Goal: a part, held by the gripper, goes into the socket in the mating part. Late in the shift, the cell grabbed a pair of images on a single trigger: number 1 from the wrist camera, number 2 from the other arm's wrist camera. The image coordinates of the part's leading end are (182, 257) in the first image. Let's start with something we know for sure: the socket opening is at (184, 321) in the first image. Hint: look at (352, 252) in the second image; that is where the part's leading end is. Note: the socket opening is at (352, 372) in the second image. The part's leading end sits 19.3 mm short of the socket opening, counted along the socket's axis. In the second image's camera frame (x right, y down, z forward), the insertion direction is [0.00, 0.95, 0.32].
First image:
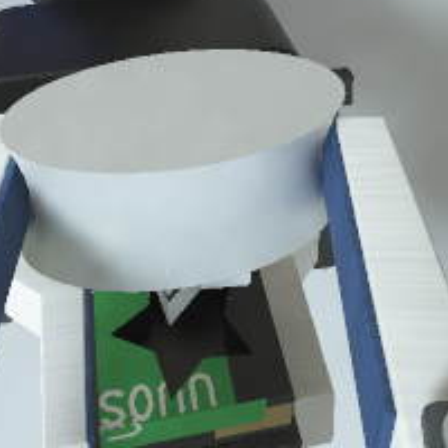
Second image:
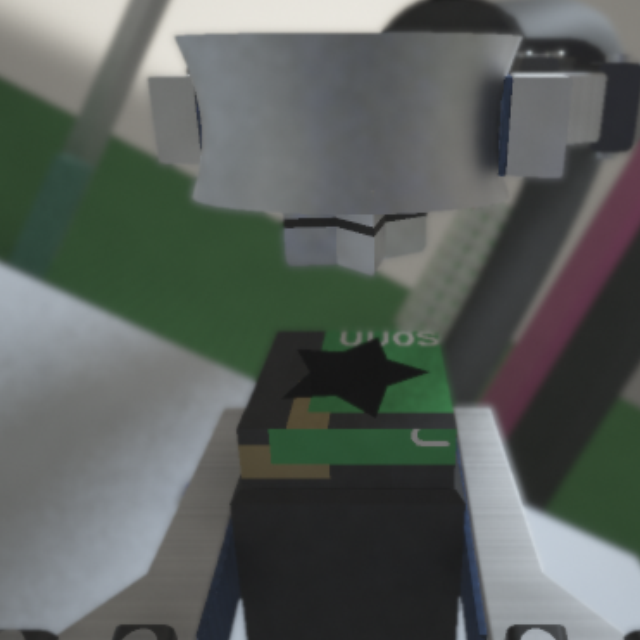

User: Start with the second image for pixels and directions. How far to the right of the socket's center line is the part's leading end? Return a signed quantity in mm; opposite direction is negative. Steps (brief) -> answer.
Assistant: Leading end at (352, 252), socket at (352, 372)
Gap along the axis ≈ 19.3 mm
Pushed straight in, it lands at (355, 363)
Its miss has a component of 2.6 px right
Scale that way ≈ 6.2 px/mm
Offset = 2.6 / 6.2 = 0.4 mm
So: 0.4
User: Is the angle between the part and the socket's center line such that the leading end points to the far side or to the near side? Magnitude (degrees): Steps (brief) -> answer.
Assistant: If it were straight, the part would be seen about 71° from end-on
It's seen about 71° from end-on
Its rear end leans 71 - 71 = 0°
So: 0 degrees
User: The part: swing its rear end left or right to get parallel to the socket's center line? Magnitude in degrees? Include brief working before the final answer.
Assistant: Leading end at (352, 252)
30 mm back along its center line: (348, 40)
If it were straight, that would be at (348, 40)
The difference has a component of 0.3 px right
At about 7.47 px/mm, that's 0.3 / 7.47 = 0.0 mm
Its rear end leans asin(0.0 / 30) = 0° that way
So: 0 degrees
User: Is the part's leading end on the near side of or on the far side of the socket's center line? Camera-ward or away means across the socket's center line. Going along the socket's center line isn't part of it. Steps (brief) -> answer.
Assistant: The second image: leading end at (352, 252), socket at (352, 372)
The first image: leading end at (182, 257), socket at (184, 321)
Let g be the gap along the axis, d the offset away from the second image's camera, and s the offset to the right in the second image
s ≈ 0.4 mm
In the second image it looks 17.7 mm out along the axis: 0.85 g + 0.52 d = 17.7
In the first image it looks 8.4 mm out along the axis: 0.54 g - 0.82 d - 0.16 s = 8.4
Solving: g = 19.3 mm, d = 2.4 mm
So: far side
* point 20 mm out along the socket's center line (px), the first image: (181, 240)
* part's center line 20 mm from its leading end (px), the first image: (179, 161)
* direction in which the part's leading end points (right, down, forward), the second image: [0.00, 0.95, 0.32]
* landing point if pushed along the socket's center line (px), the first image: (184, 336)
